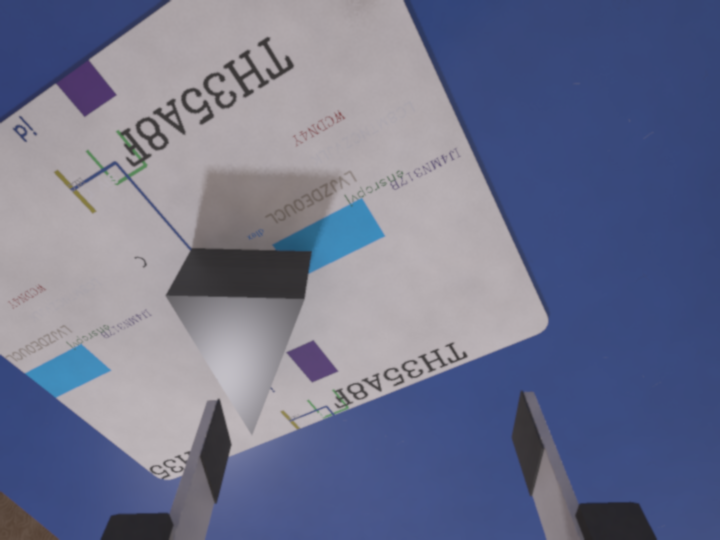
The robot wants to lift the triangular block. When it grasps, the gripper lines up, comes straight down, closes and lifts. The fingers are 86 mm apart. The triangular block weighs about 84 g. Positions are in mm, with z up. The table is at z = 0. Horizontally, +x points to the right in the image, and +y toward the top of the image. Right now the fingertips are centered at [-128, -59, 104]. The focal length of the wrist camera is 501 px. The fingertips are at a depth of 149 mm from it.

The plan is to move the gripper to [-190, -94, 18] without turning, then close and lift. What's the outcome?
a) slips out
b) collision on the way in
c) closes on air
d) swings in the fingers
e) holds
e

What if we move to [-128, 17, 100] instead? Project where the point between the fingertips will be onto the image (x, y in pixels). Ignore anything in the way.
[373, 169]

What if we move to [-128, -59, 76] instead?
[368, 354]
